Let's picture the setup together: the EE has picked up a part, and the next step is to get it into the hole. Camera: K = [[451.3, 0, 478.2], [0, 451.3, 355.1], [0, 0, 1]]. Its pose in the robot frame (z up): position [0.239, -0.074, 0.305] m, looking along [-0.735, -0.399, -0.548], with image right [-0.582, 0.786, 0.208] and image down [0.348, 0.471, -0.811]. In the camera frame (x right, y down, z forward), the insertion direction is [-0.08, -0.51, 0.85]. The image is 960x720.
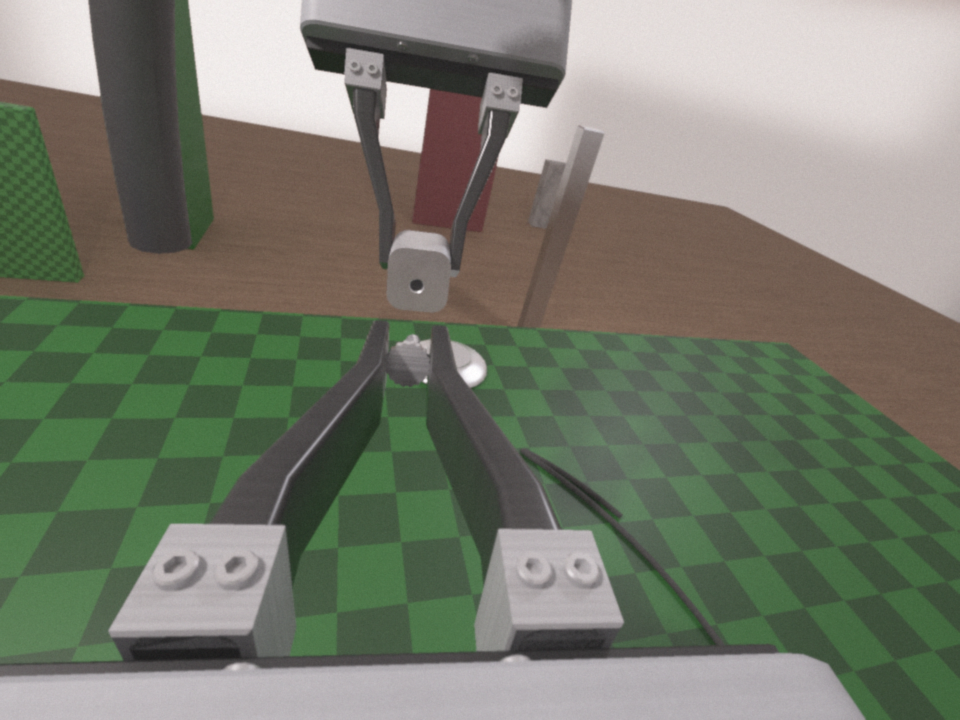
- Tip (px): [412, 341]
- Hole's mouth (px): [416, 285]
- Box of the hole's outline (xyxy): [409, 279, 423, 292]
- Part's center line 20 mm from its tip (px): [410, 351]
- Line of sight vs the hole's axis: 22°
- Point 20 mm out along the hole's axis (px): [414, 303]
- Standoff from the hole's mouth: 45 mm
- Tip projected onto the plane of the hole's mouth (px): [417, 296]
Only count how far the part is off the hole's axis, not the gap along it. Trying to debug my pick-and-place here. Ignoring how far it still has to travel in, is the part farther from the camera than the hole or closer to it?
Farther
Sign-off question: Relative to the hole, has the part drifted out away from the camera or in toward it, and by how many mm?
Out away from the camera, 6 mm
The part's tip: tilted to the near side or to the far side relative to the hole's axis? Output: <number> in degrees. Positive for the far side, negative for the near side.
+19
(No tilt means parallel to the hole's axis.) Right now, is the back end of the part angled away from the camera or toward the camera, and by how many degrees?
Toward the camera, 19 degrees
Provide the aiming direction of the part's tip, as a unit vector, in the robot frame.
[-0.73, -0.57, -0.38]
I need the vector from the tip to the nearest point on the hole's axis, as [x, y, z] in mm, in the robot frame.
[0.4, -1.1, 5.5]
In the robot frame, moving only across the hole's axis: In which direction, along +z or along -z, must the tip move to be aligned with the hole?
+z
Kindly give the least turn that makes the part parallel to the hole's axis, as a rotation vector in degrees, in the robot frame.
[-12, 14, 2]
